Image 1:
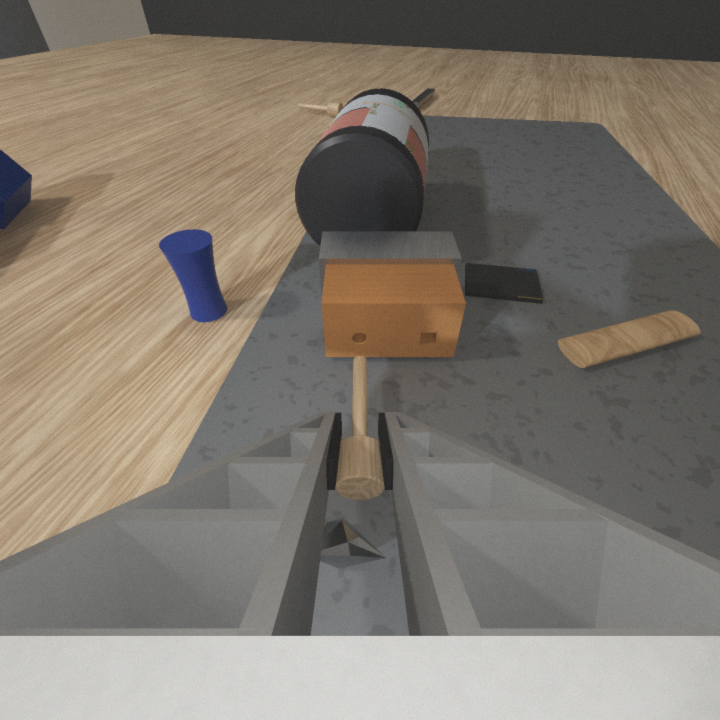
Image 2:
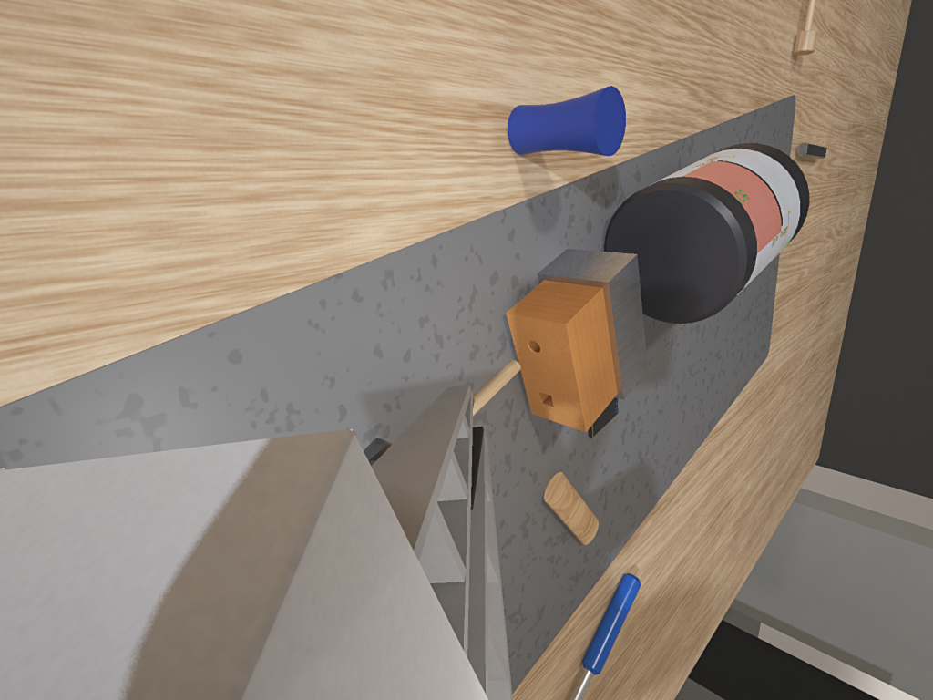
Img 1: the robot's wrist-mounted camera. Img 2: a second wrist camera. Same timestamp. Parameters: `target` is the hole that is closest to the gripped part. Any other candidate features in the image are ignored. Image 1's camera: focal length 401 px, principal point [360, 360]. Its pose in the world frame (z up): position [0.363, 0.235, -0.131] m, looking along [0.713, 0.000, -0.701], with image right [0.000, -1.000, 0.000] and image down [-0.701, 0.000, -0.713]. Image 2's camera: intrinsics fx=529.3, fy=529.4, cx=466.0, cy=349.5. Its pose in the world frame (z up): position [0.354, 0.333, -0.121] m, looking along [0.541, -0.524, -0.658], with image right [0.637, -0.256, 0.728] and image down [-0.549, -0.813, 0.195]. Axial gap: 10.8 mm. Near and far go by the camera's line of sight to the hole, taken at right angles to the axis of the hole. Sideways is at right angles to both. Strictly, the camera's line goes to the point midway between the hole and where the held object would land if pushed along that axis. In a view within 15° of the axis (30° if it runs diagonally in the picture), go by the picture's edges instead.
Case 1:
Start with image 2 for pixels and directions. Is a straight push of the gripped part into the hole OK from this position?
Yes. It's lined up and straight, so slide it straight in.

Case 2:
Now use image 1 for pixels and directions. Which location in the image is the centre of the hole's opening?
[359, 338]

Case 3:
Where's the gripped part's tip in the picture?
[360, 360]

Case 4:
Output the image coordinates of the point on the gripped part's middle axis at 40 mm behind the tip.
[360, 473]

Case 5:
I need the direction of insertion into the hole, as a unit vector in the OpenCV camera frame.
[0.00, -0.70, 0.71]

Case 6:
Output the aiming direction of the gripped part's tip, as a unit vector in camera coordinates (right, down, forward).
[0.00, -0.70, 0.71]

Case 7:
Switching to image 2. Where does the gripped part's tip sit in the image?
[515, 365]

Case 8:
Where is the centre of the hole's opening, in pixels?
[534, 346]

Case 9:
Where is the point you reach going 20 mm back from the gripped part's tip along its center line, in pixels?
[477, 402]

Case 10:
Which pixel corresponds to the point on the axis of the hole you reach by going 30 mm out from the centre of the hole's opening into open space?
[478, 400]

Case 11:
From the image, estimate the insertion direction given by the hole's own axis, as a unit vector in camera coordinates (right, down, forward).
[0.64, -0.55, 0.54]

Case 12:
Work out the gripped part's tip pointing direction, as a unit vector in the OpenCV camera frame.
[0.64, -0.55, 0.54]

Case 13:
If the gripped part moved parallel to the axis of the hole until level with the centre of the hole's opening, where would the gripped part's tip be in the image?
[534, 347]

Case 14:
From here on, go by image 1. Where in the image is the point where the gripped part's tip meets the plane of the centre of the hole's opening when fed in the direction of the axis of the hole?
[360, 338]

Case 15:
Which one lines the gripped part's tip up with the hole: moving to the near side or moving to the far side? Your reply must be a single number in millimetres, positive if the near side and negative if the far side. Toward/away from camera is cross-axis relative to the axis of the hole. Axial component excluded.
-0.1
